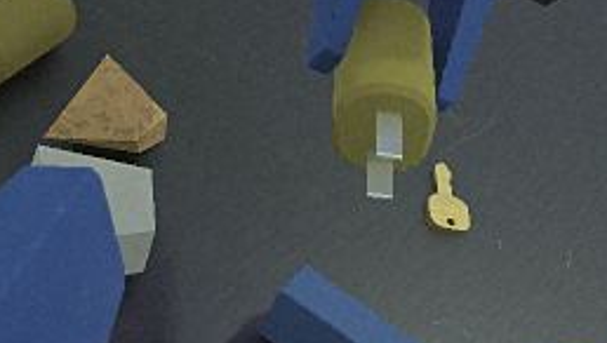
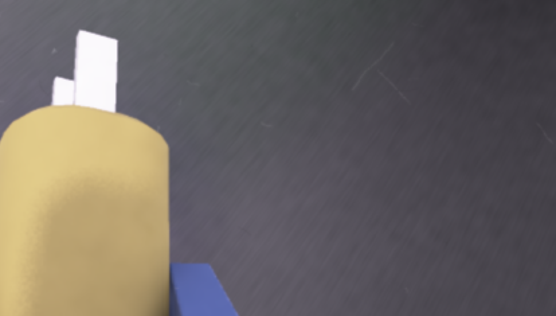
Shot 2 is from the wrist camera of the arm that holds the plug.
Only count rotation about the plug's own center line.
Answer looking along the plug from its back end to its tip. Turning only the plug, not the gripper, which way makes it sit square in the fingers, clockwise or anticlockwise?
anticlockwise

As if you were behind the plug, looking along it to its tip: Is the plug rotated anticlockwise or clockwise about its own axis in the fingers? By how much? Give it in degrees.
clockwise, 18°

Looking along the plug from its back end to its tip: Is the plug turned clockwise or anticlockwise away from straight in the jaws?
clockwise
